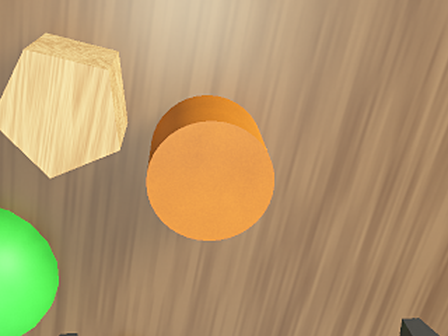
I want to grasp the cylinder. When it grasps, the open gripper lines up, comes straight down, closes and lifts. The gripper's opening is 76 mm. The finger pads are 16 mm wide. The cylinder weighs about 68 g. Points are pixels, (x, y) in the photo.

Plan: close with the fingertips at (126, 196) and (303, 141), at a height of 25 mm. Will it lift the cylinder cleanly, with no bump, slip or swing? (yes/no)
yes
